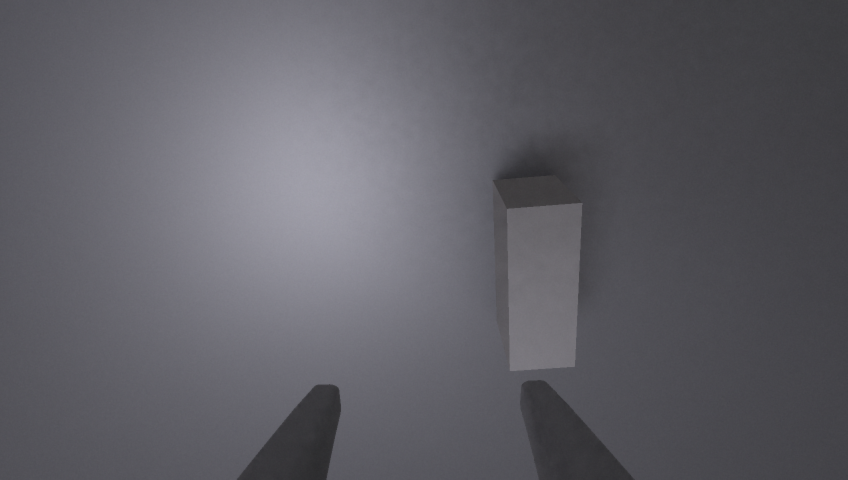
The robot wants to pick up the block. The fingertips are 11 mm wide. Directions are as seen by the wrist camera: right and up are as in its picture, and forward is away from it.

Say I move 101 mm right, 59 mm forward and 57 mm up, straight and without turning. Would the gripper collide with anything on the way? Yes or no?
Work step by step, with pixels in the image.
Path of the gripper's tip: (430, 396) to (682, 207)
Height above the table: 140 mm to 64 mm
Nothing is in the way.
Answer: No

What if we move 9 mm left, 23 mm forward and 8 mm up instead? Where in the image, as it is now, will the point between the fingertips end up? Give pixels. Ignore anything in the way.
(400, 349)

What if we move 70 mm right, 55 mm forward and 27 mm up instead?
(607, 282)

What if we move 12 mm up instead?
(430, 353)
